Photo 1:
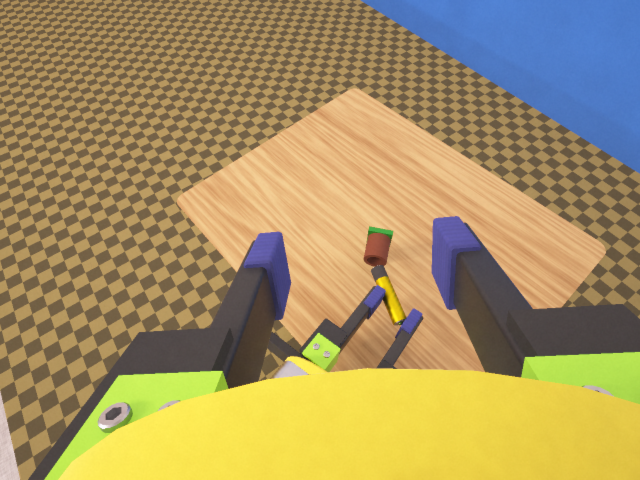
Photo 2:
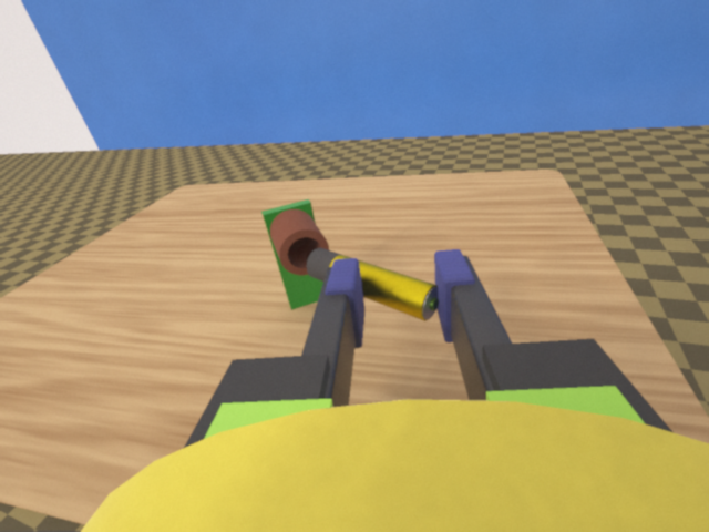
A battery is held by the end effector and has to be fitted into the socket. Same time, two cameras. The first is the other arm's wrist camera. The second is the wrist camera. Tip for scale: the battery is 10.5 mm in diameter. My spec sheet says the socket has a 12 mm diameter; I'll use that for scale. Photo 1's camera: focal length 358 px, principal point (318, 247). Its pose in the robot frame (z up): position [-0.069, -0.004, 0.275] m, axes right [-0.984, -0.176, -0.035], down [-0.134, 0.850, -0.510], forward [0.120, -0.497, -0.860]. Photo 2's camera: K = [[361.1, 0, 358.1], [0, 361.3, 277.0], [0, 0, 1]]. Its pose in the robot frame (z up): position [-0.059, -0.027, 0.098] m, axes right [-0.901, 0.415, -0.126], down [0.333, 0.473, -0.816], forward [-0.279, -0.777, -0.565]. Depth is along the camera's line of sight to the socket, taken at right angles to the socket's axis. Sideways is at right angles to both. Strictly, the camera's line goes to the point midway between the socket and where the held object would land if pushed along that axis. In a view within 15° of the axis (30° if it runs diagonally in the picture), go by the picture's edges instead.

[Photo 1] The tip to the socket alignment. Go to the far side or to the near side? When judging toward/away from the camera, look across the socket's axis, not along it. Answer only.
Near side

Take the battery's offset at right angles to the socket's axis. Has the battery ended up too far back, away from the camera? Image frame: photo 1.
Yes

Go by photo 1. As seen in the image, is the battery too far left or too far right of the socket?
Too far right

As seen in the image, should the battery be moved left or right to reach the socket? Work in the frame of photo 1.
Left

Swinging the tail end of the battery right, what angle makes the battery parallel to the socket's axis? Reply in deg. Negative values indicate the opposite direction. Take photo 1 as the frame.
-31

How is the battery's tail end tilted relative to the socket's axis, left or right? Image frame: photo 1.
Right
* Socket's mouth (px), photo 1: (374, 261)
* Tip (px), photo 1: (377, 268)
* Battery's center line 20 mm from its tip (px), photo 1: (387, 291)
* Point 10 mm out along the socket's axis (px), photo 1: (372, 272)
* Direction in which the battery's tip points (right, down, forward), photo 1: [-0.29, -0.82, 0.49]
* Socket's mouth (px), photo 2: (304, 253)
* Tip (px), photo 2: (316, 262)
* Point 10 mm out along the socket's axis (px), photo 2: (312, 266)
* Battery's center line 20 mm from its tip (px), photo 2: (362, 279)
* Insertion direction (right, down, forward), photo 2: [-0.35, -0.49, 0.79]
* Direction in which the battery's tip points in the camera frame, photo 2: [-0.78, -0.28, 0.56]
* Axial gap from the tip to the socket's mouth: 4.5 mm
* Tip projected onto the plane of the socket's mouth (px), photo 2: (313, 256)
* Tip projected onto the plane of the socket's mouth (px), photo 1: (378, 263)

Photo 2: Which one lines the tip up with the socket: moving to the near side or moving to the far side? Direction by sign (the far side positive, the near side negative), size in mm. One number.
-2.9
